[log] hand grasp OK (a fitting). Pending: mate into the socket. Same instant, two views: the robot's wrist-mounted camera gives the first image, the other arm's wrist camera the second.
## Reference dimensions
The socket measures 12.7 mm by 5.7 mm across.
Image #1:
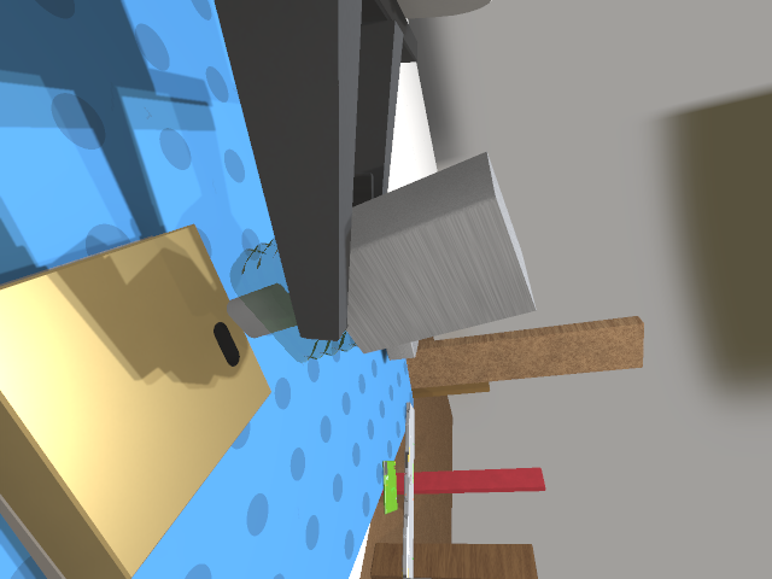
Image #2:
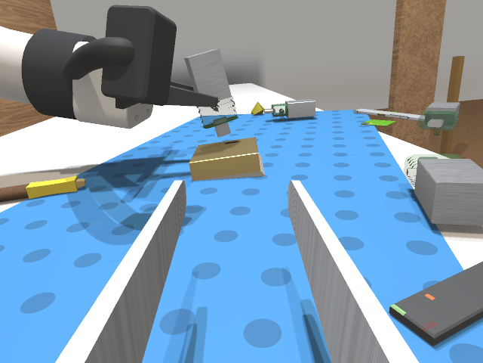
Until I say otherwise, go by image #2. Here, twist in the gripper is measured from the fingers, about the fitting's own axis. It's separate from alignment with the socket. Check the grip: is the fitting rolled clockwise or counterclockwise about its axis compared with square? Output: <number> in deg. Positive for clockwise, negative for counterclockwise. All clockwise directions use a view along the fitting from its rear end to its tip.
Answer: -17
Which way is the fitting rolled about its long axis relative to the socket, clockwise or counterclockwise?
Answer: counterclockwise
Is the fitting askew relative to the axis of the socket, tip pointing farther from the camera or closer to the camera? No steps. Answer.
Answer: farther
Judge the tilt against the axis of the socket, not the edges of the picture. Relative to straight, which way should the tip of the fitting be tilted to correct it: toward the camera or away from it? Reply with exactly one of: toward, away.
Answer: toward
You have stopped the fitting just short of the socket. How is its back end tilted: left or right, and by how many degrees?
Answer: Left, 6°
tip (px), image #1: [242, 319]
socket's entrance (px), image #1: [227, 344]
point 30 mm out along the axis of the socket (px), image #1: [329, 322]
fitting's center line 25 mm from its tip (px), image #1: [323, 292]
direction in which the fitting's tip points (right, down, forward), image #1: [-0.89, 0.28, 0.37]
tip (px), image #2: [224, 134]
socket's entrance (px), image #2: [231, 142]
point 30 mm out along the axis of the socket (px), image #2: [226, 107]
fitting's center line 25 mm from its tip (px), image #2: [216, 106]
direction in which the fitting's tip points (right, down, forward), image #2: [0.25, 0.88, 0.41]
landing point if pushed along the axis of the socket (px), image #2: [225, 143]
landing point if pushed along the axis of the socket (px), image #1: [218, 325]
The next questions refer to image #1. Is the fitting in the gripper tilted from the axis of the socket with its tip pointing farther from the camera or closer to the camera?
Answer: farther
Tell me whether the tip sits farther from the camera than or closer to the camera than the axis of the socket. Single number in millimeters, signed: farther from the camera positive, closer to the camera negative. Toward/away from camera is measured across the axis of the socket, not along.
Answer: -1.6
